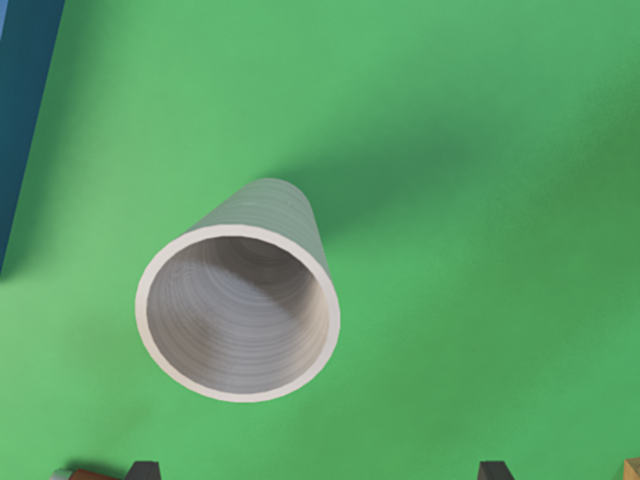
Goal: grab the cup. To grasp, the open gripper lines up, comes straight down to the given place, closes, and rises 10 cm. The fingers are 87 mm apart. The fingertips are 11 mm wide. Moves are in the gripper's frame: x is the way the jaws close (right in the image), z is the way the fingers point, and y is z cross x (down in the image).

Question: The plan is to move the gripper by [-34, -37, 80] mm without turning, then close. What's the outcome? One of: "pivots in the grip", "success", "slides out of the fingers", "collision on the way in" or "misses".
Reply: success
